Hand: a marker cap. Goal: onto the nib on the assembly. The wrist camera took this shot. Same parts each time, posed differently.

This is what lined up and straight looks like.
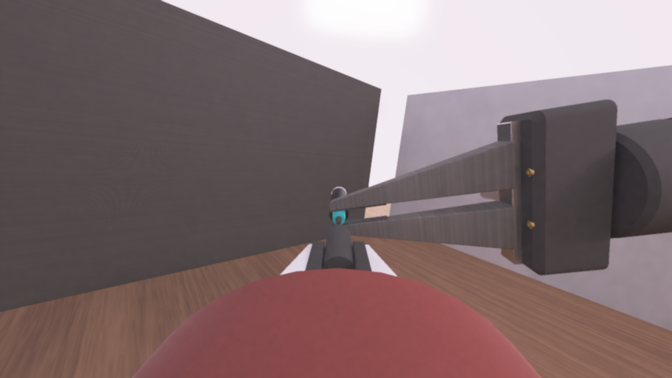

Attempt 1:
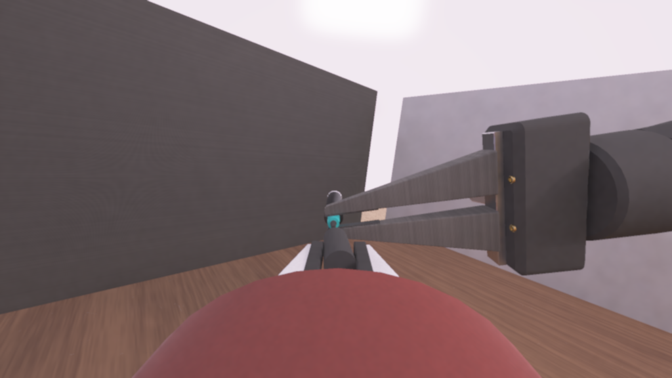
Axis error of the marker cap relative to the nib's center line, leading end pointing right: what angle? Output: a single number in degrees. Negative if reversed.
-3
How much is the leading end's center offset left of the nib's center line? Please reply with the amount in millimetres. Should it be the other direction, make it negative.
-1.5
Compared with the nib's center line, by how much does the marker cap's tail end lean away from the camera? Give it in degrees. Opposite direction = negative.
-6
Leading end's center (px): [335, 238]

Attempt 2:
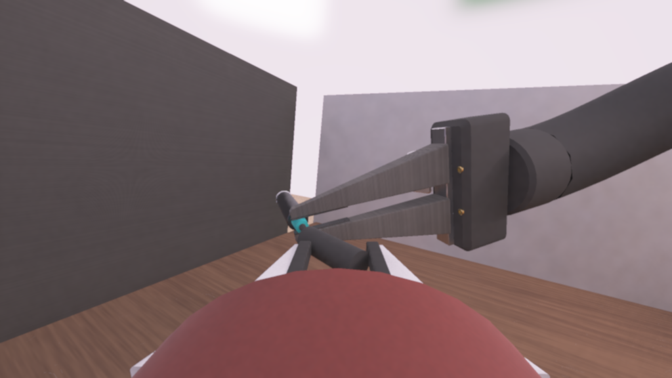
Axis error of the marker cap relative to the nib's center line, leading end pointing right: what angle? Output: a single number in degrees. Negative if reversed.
-22
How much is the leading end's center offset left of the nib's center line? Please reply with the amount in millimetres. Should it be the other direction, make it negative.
2.3
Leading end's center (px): [307, 238]

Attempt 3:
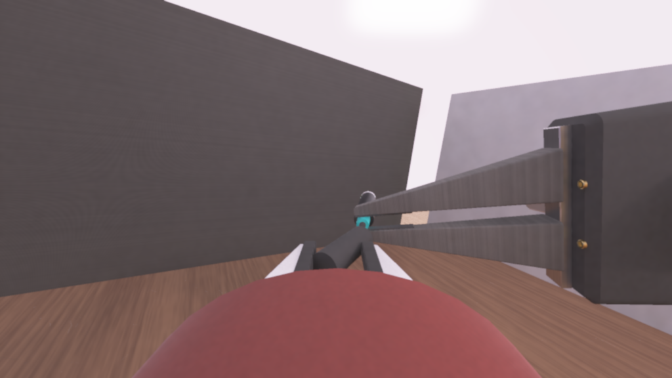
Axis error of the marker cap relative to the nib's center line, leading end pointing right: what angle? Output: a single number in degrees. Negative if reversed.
20
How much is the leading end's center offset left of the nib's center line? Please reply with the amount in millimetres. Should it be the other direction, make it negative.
-1.0
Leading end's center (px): [361, 237]

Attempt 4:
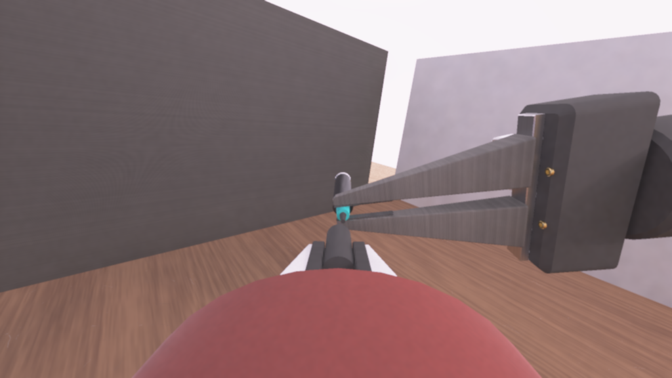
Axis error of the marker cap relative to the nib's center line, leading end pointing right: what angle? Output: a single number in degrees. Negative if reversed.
-1
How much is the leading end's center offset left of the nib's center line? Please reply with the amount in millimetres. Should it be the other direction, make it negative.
2.6
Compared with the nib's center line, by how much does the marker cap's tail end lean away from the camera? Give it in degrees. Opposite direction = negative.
-8
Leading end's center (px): [338, 235]
